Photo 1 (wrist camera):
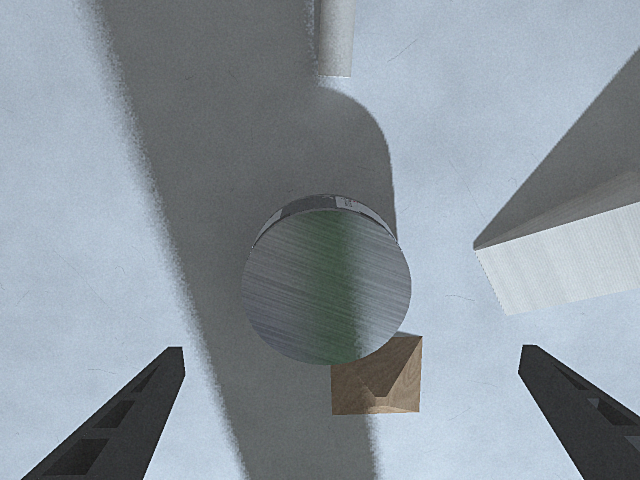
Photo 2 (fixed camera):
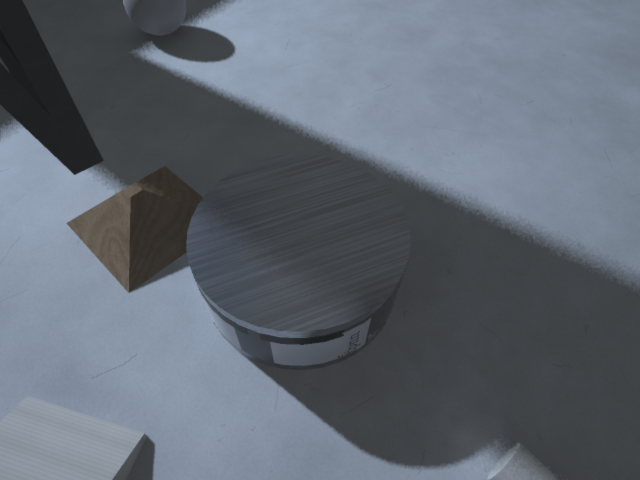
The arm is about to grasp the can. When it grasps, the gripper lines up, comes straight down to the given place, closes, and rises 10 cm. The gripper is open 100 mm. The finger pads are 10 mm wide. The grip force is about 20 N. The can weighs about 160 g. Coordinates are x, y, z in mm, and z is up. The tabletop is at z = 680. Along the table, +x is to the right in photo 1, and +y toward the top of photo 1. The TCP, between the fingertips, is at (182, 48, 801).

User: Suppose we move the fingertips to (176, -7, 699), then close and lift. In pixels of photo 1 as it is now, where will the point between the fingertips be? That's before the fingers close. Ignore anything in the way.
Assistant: (325, 337)

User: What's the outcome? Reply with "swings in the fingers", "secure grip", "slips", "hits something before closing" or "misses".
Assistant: slips
